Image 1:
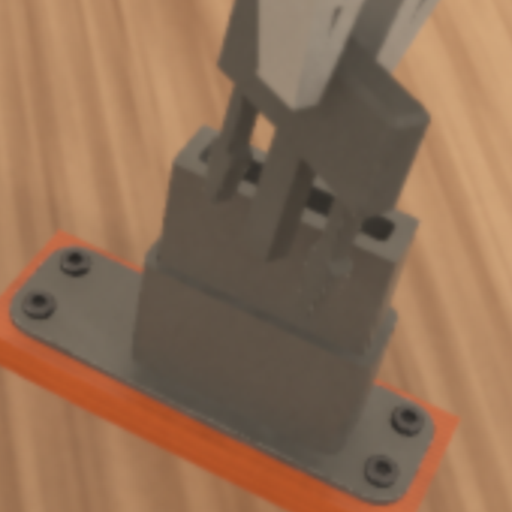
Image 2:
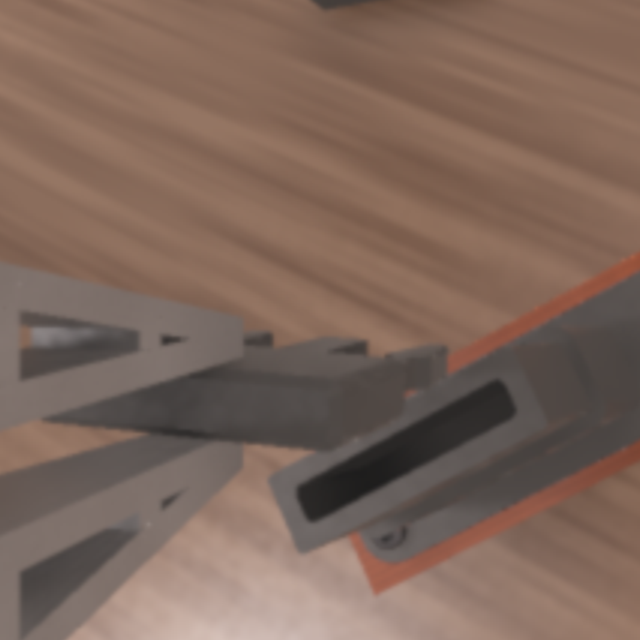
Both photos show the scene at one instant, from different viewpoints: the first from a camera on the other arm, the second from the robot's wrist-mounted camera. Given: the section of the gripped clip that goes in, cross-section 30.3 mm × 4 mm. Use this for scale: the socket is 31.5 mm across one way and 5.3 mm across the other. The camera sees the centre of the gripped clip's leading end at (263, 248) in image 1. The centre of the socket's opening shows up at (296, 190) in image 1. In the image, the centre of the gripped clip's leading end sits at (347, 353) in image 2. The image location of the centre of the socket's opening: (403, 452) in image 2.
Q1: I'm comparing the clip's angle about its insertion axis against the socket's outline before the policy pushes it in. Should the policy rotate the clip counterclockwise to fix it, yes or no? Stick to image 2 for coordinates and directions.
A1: Yes.
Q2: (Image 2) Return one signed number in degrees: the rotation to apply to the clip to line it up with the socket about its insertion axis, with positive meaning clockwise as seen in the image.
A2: -31
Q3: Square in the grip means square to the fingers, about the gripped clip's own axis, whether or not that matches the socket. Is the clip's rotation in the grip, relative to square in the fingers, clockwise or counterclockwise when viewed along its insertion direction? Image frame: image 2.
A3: Clockwise
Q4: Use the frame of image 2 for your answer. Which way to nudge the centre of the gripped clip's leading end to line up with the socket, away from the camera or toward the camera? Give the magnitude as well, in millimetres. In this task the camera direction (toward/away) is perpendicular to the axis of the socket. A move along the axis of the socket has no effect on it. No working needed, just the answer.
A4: toward, 5.2 mm
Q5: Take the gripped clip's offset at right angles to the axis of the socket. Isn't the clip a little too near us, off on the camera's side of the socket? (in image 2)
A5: No
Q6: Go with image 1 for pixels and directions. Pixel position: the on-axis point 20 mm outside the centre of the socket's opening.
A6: (322, 86)
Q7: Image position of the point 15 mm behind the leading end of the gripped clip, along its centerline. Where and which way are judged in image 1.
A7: (290, 167)
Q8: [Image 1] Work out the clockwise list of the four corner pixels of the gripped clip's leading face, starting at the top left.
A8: (201, 191), (224, 185), (329, 310), (306, 317)
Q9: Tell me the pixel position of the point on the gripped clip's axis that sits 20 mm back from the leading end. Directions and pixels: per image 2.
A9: (265, 376)
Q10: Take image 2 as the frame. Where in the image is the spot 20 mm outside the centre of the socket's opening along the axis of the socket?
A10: (328, 474)
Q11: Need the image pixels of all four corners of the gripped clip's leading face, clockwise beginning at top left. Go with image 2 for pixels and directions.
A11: (252, 329), (448, 345), (447, 377), (251, 360)
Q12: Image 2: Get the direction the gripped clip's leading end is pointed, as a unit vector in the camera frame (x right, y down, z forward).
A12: [0.25, 0.00, 0.97]
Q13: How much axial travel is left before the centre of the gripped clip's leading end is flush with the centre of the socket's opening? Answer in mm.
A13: 0.4 mm
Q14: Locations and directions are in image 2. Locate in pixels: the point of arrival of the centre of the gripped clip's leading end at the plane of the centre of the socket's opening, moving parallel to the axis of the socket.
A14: (349, 353)
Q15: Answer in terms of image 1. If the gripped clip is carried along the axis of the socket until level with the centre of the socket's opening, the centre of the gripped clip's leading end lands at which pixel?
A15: (263, 250)
